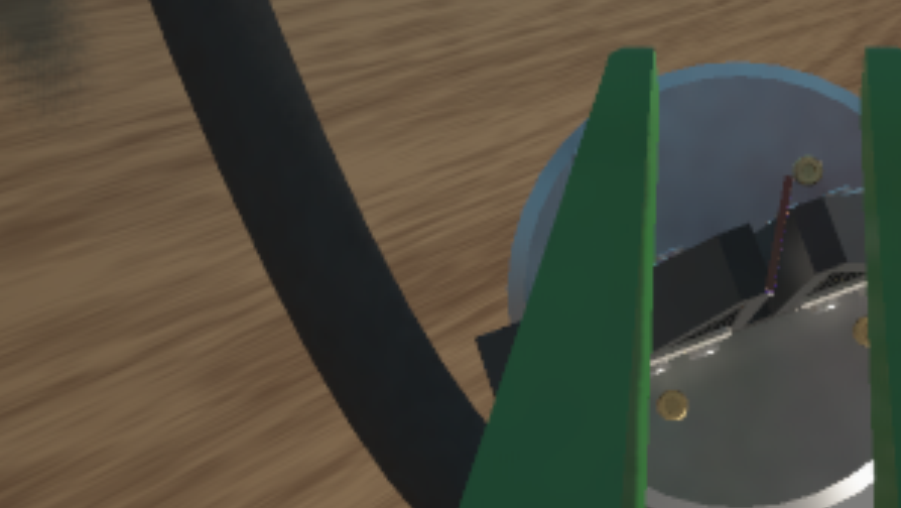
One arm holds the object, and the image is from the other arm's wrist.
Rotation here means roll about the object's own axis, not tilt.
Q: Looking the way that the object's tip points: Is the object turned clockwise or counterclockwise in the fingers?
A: counterclockwise

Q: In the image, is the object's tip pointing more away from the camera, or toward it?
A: toward

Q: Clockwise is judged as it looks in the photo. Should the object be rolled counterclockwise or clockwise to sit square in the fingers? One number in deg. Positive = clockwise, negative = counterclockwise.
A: -30

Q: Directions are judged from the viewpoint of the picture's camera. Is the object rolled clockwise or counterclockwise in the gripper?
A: clockwise

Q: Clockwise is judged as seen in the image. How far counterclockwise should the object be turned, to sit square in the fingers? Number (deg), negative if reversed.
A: 30
